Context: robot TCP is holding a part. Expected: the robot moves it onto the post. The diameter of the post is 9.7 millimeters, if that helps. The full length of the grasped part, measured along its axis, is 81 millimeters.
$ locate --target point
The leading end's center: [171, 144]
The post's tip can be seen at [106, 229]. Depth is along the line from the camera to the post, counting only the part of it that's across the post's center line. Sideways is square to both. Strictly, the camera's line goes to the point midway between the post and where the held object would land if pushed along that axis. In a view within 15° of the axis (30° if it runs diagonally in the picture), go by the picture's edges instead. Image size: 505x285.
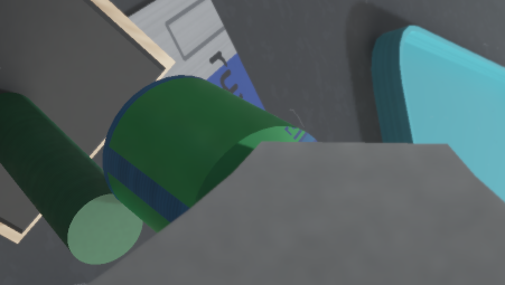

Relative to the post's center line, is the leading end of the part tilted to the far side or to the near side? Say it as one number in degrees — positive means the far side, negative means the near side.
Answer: -2
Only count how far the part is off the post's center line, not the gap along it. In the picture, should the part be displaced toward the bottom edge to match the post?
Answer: Yes
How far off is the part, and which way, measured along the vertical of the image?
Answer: 13 mm toward the top
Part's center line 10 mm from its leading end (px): [214, 173]
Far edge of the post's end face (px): [130, 248]
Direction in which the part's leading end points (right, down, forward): [-0.67, -0.29, 0.68]
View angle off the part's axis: 37 deg
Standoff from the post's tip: 1 mm
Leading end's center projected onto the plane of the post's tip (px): [167, 141]
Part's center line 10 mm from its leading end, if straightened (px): [210, 174]
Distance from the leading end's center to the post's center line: 13 mm
